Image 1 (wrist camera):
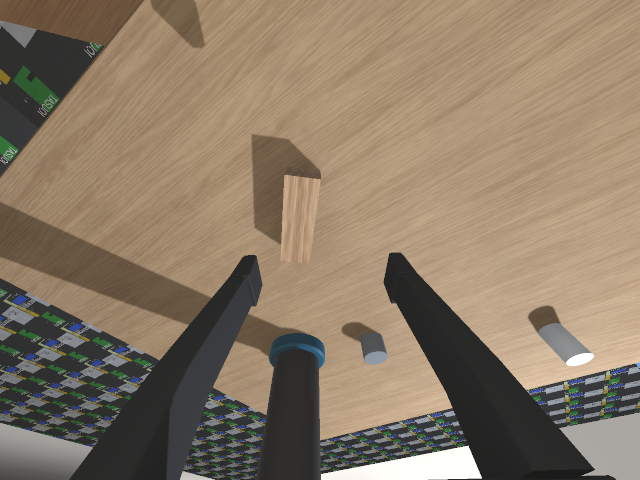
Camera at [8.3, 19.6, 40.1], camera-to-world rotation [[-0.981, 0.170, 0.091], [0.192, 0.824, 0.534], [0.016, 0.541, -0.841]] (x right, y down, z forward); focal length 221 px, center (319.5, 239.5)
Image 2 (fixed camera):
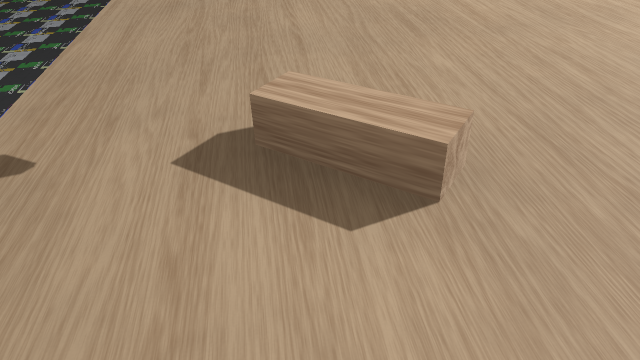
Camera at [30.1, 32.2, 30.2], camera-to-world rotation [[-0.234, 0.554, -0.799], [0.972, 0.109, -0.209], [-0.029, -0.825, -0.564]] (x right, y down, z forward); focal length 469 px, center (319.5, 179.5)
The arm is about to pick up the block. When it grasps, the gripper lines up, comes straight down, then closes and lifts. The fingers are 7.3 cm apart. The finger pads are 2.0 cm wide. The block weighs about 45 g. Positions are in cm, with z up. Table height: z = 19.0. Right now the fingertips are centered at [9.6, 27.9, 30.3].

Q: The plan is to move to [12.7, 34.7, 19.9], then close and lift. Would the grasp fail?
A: Yes

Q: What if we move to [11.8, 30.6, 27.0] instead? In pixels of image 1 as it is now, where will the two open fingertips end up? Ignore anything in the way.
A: [253, 273] and [347, 271]

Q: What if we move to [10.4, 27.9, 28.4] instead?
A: [253, 254] and [365, 252]

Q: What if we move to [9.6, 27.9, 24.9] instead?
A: [274, 225] and [367, 224]

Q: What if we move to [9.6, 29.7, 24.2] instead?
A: [282, 239] and [367, 238]

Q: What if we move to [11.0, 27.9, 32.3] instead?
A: [223, 302] and [368, 299]

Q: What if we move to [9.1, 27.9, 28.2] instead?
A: [273, 248] and [383, 246]

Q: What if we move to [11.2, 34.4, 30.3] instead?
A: [269, 339] and [367, 337]

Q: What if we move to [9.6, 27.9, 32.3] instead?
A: [251, 298] and [396, 296]
